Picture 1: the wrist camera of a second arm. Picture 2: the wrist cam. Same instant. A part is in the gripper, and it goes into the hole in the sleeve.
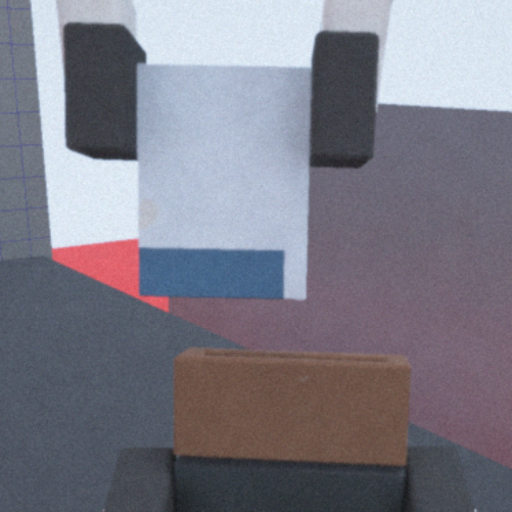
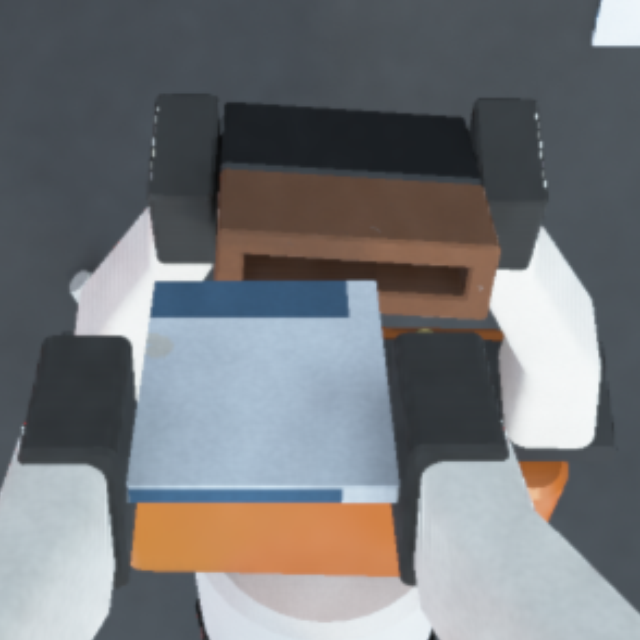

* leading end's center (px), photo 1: (222, 297)
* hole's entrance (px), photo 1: (293, 355)
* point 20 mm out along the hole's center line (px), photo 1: (297, 211)
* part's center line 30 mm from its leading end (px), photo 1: (224, 81)
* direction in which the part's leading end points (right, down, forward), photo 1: [-0.02, 0.99, 0.16]
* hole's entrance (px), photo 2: (355, 277)
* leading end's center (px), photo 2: (264, 287)
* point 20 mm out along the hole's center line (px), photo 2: (366, 389)
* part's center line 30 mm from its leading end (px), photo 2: (263, 479)
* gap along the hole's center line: 0.77 cm
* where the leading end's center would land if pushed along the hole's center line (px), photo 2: (264, 248)
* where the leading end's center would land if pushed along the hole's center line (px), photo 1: (222, 350)

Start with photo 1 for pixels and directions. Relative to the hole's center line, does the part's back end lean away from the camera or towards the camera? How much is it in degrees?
away, 1 degree

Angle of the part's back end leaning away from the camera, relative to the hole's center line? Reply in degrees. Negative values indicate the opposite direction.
1

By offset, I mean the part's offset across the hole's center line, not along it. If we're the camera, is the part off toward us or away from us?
away from us

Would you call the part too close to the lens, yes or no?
No

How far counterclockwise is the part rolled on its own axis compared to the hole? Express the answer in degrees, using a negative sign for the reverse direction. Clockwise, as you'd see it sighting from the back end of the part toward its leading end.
5

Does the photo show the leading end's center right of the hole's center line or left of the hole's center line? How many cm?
left, 1.03 cm

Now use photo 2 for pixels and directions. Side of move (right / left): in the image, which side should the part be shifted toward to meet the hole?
Right

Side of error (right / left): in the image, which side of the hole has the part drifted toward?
Left
